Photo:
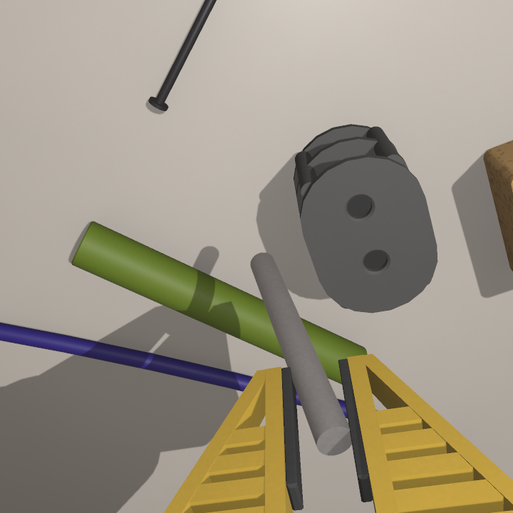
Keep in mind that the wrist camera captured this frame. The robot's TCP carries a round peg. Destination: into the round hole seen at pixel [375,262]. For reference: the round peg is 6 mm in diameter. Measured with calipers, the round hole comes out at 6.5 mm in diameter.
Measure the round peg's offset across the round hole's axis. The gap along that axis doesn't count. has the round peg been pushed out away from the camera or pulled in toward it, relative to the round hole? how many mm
pulled in toward the camera, 13.8 mm

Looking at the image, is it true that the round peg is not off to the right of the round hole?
Yes

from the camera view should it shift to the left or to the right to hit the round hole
to the right

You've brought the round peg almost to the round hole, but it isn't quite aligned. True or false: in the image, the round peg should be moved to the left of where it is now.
False

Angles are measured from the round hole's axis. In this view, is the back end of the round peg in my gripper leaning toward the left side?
No
